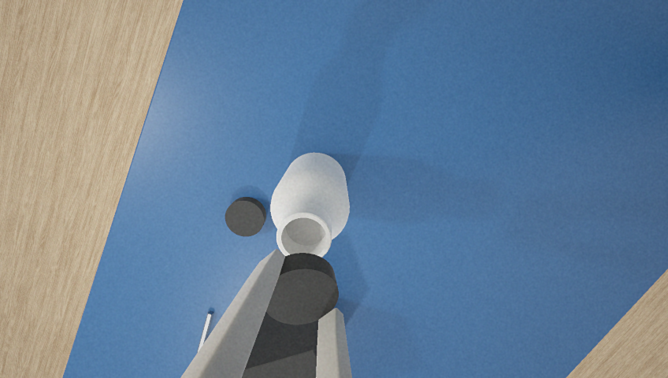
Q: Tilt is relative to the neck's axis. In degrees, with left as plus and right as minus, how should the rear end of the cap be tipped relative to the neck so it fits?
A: +11°

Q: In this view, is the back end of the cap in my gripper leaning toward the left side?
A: No

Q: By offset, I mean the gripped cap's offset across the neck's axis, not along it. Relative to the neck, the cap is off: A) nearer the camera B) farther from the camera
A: B

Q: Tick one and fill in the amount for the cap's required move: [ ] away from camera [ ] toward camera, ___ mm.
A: Toward camera, 11.6 mm

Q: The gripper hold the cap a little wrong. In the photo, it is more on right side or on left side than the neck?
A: Right side

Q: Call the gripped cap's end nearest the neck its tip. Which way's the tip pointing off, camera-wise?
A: Toward the camera.
